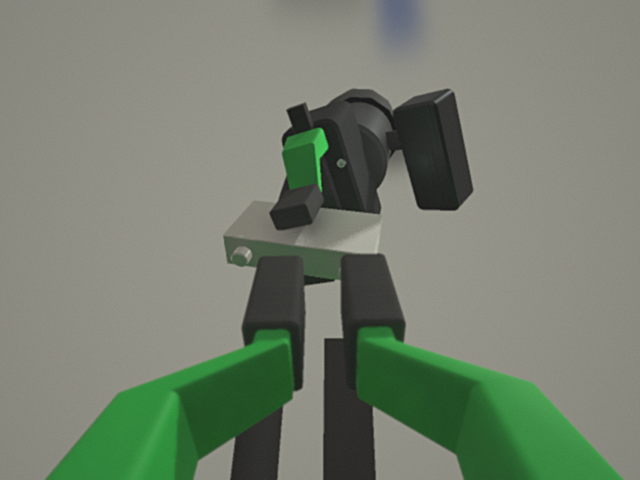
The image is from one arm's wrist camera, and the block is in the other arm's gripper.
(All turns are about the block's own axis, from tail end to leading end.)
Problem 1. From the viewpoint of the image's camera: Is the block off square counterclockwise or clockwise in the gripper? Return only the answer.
clockwise

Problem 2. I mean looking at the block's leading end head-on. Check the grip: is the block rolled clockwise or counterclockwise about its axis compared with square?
clockwise

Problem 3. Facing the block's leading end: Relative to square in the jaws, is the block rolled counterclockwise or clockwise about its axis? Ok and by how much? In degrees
clockwise, 20°

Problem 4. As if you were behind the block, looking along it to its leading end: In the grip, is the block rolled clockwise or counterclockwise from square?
counterclockwise
